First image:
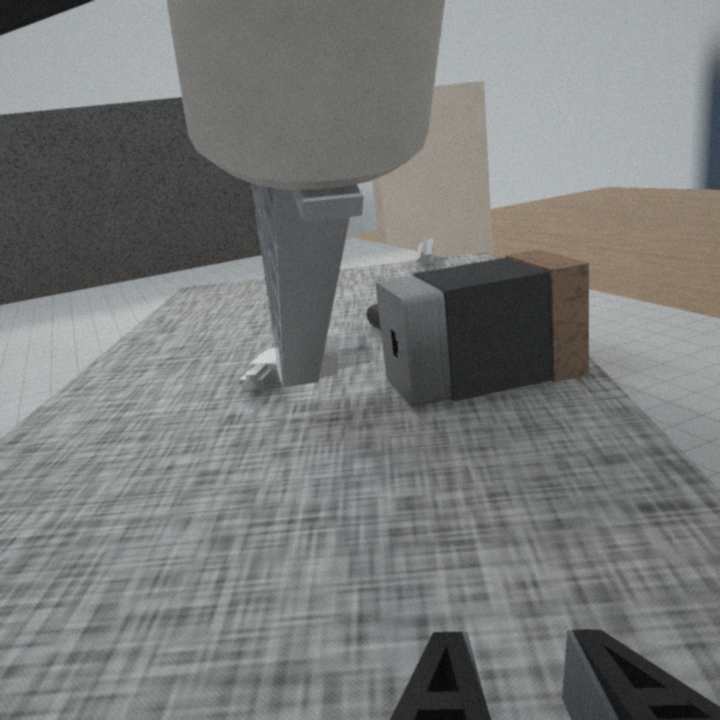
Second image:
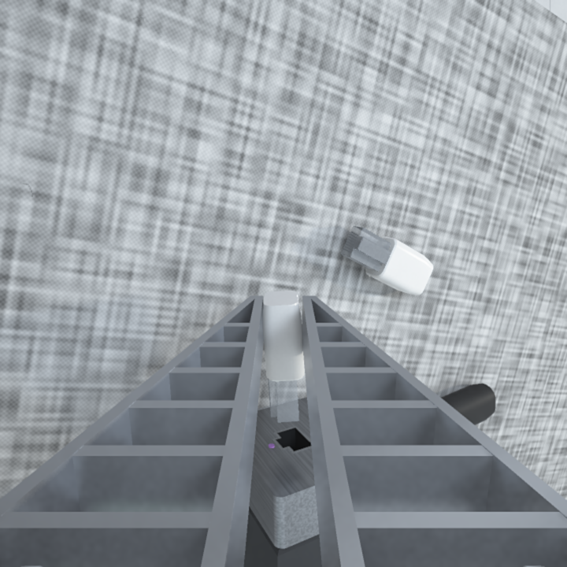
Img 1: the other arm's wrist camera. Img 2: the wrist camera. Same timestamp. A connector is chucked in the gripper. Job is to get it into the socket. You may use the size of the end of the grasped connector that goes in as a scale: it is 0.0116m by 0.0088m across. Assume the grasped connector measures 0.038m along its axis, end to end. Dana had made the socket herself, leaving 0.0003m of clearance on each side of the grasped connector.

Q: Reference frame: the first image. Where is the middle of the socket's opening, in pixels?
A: x=394, y=343
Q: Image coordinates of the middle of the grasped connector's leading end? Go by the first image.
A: x=369, y=347
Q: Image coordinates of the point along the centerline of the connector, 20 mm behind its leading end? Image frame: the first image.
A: x=322, y=356
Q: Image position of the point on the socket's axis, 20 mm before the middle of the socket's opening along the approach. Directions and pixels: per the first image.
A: x=348, y=352
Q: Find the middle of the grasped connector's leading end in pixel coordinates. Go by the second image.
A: x=288, y=412
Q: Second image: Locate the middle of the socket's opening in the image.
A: x=294, y=439
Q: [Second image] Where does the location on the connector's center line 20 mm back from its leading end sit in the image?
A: x=284, y=354
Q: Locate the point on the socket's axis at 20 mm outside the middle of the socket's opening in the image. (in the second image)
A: x=293, y=383
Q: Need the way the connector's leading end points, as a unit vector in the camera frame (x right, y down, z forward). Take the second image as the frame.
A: [0.06, 0.96, 0.27]
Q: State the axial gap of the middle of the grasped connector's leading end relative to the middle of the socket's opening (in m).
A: 0.012 m
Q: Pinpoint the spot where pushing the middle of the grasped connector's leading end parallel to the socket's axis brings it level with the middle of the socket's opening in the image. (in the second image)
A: x=288, y=444
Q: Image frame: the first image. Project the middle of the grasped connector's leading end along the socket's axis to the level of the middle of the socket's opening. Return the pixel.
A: x=396, y=341
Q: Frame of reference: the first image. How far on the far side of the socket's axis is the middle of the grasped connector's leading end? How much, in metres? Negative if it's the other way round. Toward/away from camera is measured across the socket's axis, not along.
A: -0.003
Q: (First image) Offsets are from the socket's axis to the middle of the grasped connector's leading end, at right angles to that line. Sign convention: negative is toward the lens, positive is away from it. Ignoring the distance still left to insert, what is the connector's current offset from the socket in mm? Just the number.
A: -3
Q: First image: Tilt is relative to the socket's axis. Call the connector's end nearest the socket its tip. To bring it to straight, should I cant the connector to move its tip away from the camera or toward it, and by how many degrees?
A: Tip toward the camera, 3°
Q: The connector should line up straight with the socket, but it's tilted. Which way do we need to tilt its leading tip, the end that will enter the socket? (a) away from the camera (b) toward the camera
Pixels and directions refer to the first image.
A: b
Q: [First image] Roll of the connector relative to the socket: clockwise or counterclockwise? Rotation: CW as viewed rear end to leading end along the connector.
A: Clockwise
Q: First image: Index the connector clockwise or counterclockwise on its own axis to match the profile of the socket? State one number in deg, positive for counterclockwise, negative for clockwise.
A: +27
